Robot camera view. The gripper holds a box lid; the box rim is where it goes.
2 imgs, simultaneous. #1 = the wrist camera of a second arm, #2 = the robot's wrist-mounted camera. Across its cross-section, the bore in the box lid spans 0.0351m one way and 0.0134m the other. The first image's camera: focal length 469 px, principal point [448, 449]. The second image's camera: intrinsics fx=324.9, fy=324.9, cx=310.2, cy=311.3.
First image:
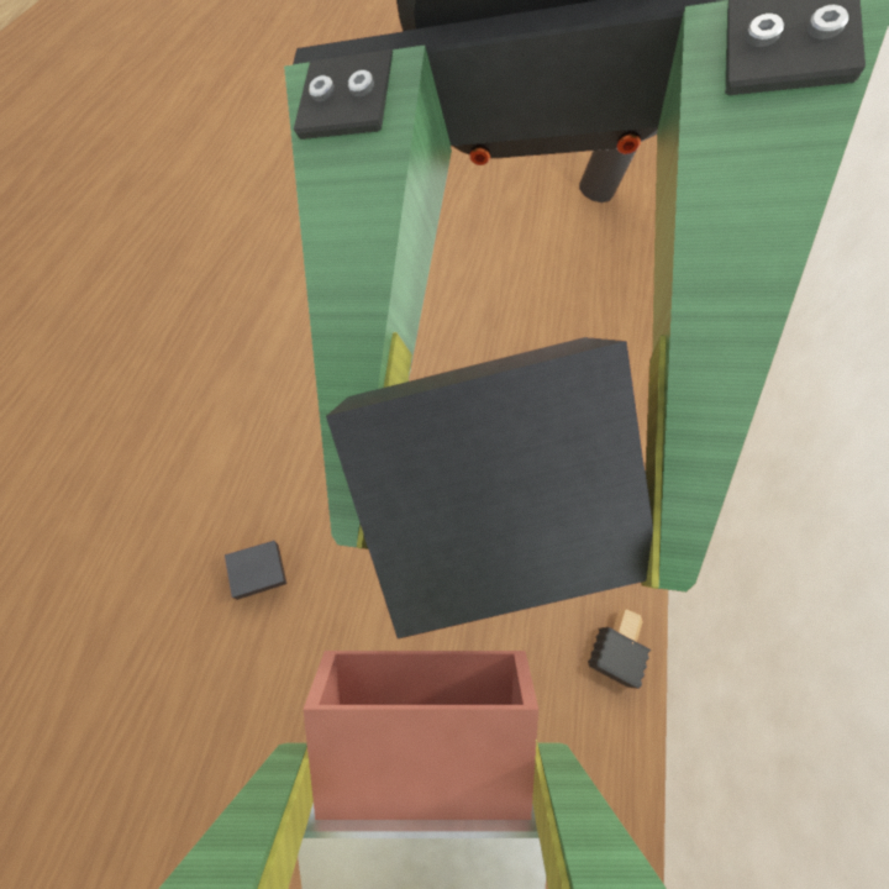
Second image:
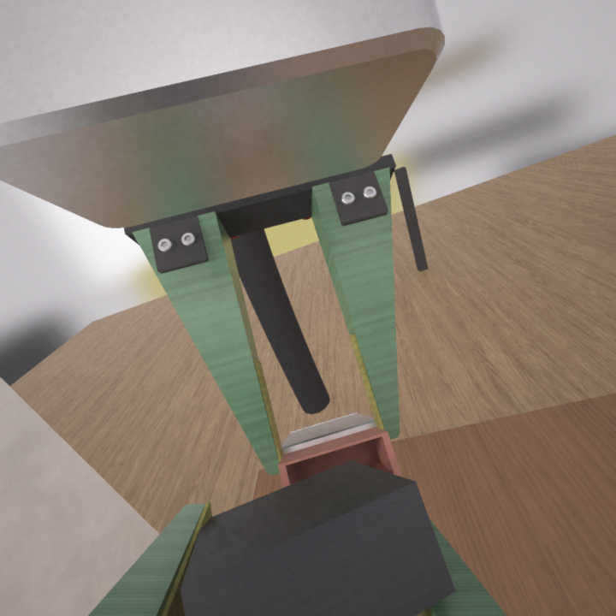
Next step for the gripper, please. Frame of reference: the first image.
Tilt the box lid's rear end 13.8 degrees to the right, pivoting on its leading end. Turn it 2.1 degrees clockwise, as seen from its rear end. Shift the box lid 14.5 mm to the left and 6.5 mm nearer to the camera. Then slide it straight on.
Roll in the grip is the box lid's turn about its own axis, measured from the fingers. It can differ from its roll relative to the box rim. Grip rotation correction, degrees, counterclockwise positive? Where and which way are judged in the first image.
-17.4°
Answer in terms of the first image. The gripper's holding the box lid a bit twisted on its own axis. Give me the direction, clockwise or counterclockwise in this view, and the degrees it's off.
Counterclockwise, 17.4°
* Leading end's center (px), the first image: [517, 579]
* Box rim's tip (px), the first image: [423, 677]
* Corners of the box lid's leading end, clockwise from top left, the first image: [404, 579], [615, 529], [659, 579], [397, 640]
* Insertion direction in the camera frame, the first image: [0.00, 0.96, 0.28]
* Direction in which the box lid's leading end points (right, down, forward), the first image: [0.24, 0.94, 0.26]
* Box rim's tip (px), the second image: [339, 469]
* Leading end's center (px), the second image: [291, 523]
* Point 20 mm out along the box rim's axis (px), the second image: [345, 486]
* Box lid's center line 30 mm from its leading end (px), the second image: [322, 579]
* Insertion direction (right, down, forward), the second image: [0.02, 0.27, 0.96]
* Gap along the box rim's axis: 13.8 mm
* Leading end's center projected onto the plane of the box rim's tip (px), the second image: [294, 506]
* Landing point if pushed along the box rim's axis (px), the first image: [514, 652]
